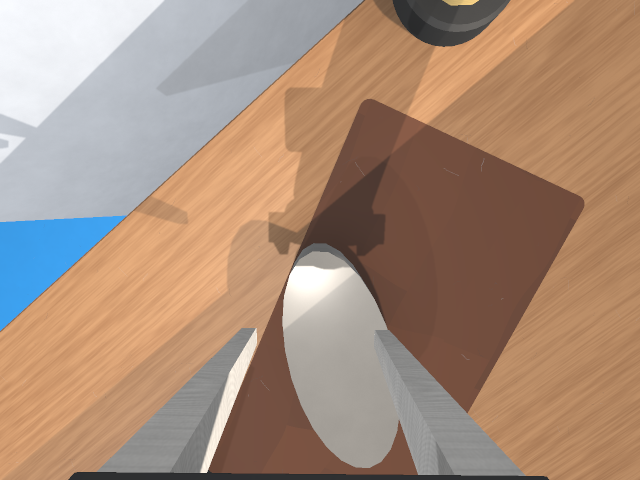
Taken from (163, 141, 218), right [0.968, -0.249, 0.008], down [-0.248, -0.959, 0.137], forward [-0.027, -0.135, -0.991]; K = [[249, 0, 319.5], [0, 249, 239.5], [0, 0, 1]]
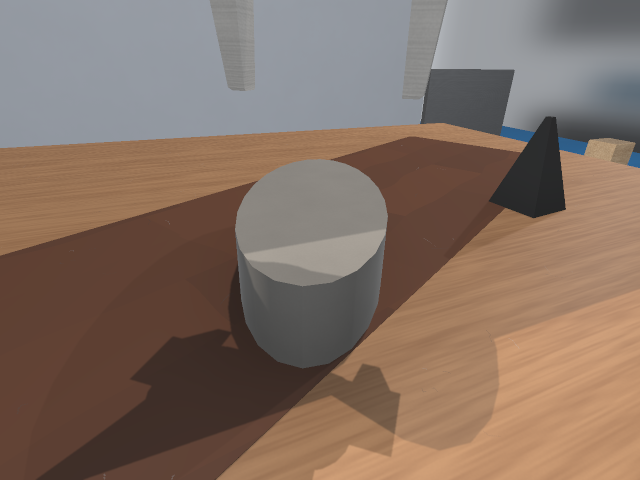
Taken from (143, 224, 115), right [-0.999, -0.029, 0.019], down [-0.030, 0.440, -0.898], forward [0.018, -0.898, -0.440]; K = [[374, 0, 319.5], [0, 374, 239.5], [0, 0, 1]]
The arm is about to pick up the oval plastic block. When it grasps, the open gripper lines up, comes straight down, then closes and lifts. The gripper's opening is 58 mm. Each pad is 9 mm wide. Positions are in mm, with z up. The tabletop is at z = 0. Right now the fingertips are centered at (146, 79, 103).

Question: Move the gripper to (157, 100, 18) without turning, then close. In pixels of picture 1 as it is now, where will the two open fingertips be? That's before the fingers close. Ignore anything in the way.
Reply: (288, 254) and (358, 256)

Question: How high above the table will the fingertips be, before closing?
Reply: 18 mm

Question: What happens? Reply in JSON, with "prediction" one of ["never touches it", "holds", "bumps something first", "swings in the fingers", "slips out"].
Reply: {"prediction": "slips out"}

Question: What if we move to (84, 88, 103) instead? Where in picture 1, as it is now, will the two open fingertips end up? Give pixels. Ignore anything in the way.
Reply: (131, 349) and (249, 350)

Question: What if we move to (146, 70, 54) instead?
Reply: (277, 309) and (360, 311)

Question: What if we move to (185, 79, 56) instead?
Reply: (329, 285) and (414, 287)

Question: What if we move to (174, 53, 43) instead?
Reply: (323, 316) and (401, 317)
